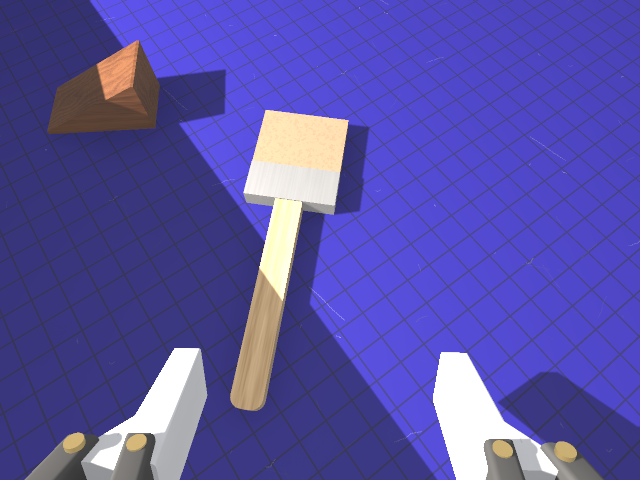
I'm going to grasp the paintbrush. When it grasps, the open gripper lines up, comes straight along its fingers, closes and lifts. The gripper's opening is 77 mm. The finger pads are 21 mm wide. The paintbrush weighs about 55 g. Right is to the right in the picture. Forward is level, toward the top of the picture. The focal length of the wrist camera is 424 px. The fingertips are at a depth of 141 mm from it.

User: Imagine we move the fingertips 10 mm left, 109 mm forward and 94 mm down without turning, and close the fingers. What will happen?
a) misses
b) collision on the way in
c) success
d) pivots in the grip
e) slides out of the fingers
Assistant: c

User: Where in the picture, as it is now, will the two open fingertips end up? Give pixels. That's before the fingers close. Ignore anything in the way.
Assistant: (243, 212) and (364, 214)

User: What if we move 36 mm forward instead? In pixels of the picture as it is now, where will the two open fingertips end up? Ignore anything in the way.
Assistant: (215, 270) and (425, 274)

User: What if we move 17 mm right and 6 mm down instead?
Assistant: (257, 375) and (480, 379)
